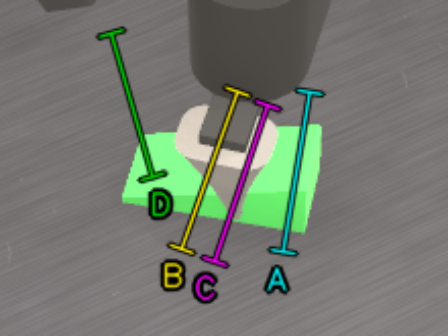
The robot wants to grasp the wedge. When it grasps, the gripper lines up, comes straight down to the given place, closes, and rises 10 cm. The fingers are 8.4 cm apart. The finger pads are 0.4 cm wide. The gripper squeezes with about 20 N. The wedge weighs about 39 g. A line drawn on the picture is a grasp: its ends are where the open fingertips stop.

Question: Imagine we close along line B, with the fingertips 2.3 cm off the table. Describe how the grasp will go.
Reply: The fingers miss it, and close on air.
